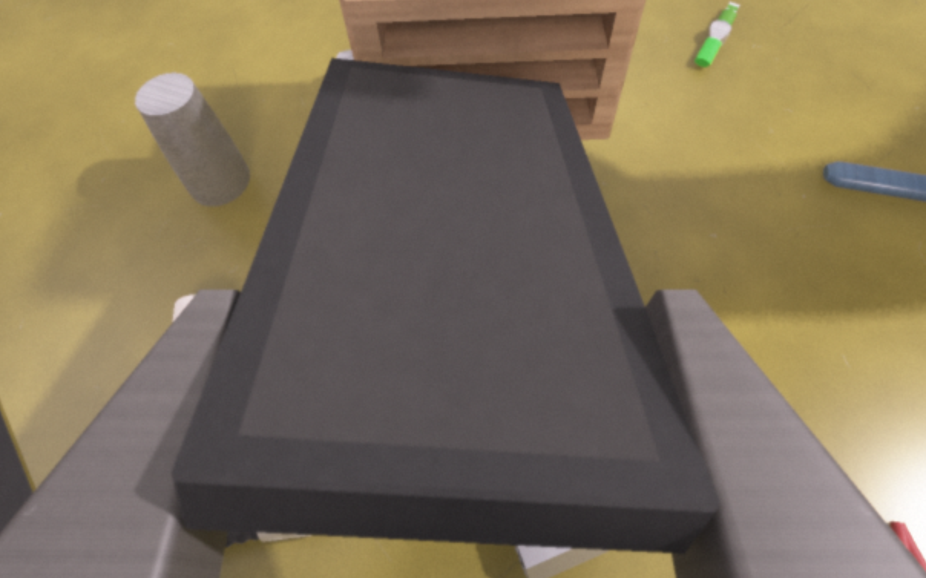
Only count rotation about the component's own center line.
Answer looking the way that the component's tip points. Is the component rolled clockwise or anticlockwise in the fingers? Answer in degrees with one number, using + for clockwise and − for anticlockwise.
7
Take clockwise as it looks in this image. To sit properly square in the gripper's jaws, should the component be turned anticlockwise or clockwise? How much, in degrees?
anticlockwise, 7°
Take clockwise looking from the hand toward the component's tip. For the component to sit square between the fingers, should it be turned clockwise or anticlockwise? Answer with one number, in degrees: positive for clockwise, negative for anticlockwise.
-7
